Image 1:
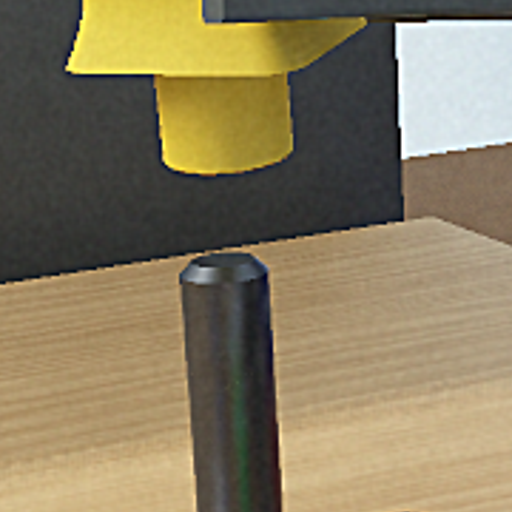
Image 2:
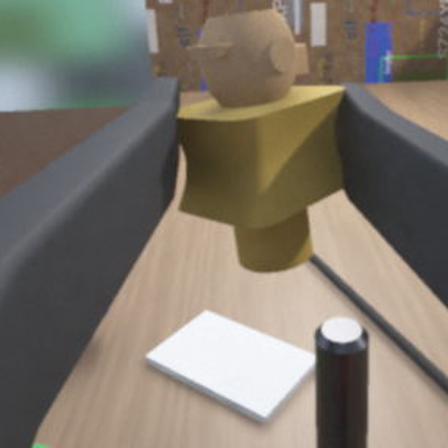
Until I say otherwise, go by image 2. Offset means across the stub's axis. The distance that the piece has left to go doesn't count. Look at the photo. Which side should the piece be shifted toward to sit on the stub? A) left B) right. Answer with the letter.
B

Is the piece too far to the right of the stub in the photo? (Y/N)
N

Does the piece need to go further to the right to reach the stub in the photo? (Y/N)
Y

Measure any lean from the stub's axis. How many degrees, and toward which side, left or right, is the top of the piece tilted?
6 degrees, left

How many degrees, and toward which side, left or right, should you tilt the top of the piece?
6 degrees, right

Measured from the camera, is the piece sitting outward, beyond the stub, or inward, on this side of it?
Outward

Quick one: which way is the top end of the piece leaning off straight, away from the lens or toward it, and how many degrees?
Away from the lens, 4°

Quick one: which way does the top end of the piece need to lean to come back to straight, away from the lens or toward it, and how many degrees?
Toward the lens, 4°
